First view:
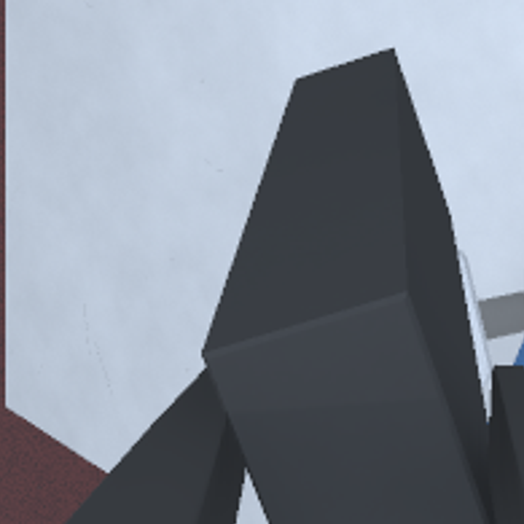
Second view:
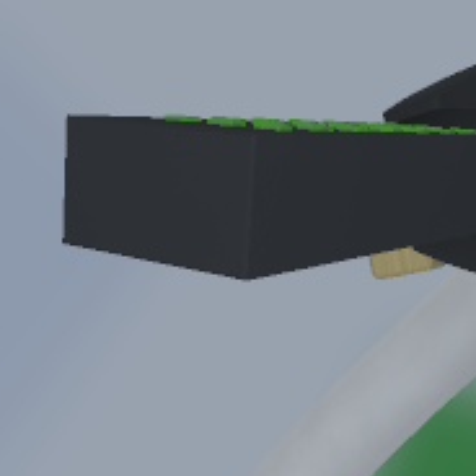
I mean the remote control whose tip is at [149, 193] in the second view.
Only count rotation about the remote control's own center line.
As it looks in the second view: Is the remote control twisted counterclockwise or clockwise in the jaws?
Clockwise
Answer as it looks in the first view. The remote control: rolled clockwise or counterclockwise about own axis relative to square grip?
Counterclockwise
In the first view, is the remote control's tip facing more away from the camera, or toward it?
Away
